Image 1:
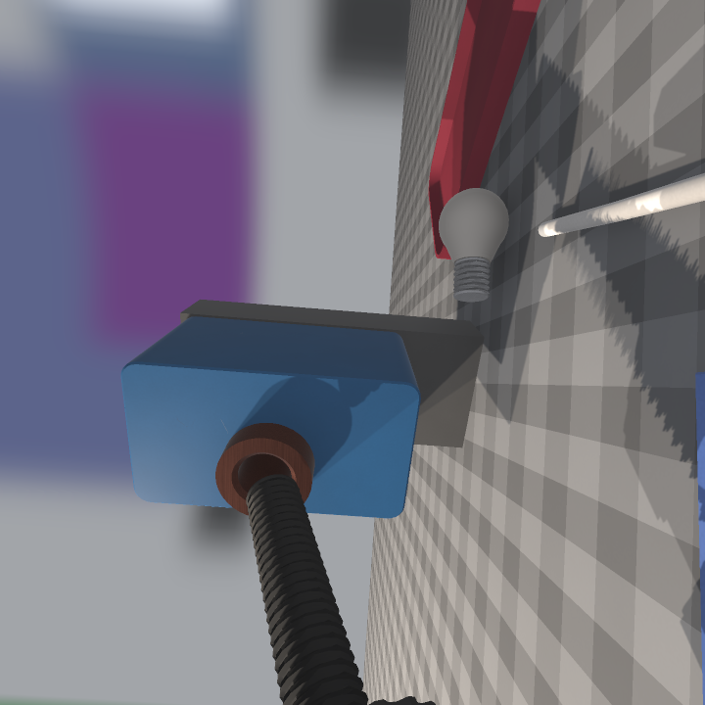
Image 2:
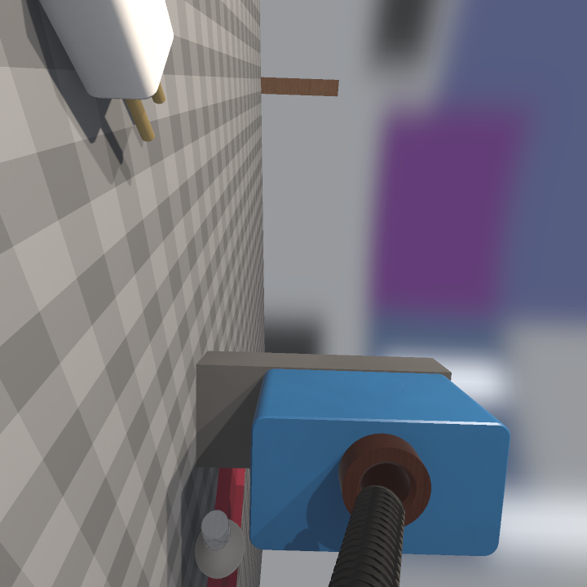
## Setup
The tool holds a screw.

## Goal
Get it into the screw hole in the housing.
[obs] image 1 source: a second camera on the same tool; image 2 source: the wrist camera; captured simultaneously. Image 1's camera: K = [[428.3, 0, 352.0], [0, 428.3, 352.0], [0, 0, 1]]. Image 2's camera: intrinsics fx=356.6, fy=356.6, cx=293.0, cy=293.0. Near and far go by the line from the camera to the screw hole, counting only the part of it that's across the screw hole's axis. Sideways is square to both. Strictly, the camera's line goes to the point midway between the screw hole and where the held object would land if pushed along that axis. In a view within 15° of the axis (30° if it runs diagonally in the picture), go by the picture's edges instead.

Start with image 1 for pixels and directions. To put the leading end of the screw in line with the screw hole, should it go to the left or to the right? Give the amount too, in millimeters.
Left, 4.7 mm

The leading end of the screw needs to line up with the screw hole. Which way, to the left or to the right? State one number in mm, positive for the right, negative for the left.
-4.7

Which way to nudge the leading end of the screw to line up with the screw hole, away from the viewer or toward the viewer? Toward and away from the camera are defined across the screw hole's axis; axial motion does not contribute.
Away

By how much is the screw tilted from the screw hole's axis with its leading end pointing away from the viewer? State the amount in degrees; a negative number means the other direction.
0

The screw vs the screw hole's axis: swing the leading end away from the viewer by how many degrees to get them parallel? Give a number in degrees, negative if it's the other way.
0

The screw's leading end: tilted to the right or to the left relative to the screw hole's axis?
Left

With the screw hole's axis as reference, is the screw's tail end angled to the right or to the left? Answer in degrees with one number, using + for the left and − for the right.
-21
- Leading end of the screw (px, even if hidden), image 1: (272, 493)
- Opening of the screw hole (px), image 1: (263, 480)
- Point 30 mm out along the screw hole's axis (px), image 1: (245, 537)
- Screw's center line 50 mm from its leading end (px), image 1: (304, 621)
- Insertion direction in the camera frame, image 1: [0.00, -0.35, 0.94]
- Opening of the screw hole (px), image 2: (386, 489)
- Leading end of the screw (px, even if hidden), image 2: (379, 508)
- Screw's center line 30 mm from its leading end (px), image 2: (369, 563)
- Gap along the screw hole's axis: 9.6 mm
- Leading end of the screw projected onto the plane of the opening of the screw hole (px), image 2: (374, 492)
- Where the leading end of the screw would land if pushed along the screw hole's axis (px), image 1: (276, 477)

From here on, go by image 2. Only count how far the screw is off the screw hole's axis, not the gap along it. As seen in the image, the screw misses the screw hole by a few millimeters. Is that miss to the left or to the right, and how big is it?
To the left, 5.3 mm

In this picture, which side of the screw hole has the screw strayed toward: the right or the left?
It has strayed toward the left.
